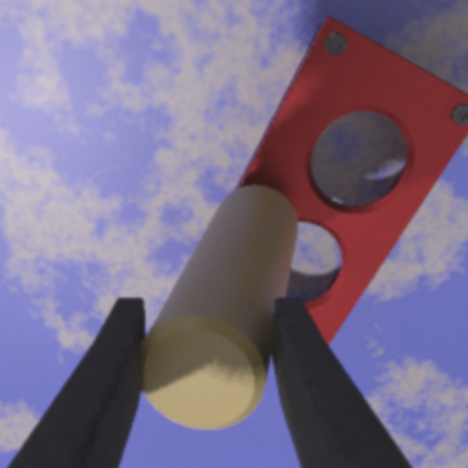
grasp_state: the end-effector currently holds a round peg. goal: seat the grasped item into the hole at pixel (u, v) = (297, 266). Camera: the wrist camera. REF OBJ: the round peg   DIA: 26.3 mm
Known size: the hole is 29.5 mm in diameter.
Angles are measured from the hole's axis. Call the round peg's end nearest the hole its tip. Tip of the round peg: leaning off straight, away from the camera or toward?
Away
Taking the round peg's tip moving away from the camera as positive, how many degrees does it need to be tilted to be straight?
-3°
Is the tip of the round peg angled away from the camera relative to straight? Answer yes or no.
yes
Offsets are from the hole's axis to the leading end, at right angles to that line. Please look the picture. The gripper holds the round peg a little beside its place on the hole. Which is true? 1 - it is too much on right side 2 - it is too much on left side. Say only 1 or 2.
2
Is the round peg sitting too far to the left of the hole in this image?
Yes
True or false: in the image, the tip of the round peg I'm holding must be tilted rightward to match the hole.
False
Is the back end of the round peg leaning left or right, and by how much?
Left, 8°
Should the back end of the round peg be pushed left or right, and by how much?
Right, 8°
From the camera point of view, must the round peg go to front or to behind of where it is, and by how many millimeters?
To behind, 19.8 mm
